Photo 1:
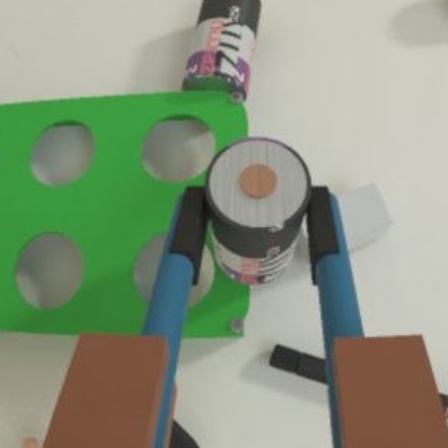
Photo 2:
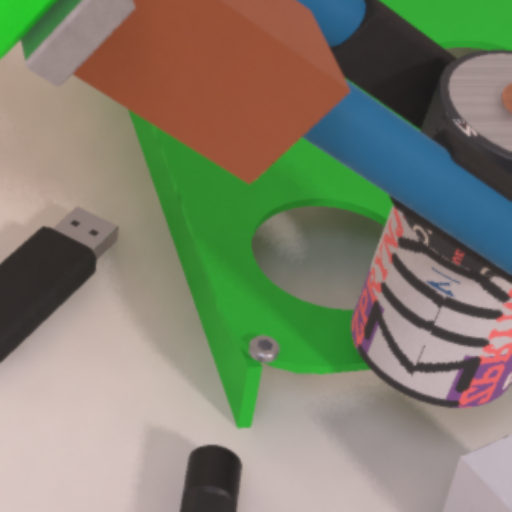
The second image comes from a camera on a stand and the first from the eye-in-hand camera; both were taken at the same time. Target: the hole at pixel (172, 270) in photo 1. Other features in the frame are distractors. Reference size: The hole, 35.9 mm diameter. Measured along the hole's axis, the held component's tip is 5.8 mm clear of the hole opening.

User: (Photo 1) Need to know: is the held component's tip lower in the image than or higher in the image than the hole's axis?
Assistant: higher

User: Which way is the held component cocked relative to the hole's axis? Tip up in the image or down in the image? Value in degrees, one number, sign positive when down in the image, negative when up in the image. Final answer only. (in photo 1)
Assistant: 4

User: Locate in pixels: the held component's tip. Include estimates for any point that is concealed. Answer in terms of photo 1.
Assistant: (253, 246)

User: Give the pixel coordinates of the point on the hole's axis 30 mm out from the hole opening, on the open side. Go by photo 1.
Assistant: (157, 253)

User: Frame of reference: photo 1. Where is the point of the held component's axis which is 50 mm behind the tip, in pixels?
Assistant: (257, 196)

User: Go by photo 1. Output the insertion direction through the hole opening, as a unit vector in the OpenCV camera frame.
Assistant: [0.00, 0.35, 0.94]

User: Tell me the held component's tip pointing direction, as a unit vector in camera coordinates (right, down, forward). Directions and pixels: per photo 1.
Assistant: [-0.05, 0.42, 0.90]

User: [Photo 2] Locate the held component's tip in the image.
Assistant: (432, 344)

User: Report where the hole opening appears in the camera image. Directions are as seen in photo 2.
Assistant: (333, 251)

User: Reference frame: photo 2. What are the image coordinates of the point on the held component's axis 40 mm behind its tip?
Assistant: (495, 195)

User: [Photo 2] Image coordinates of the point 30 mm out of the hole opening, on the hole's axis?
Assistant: (356, 142)

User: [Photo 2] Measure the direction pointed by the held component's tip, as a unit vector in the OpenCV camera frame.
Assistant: [-0.12, 0.76, 0.64]

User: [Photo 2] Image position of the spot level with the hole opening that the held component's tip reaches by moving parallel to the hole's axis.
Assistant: (427, 364)

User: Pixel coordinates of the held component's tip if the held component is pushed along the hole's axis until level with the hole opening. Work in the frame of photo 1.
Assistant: (253, 250)
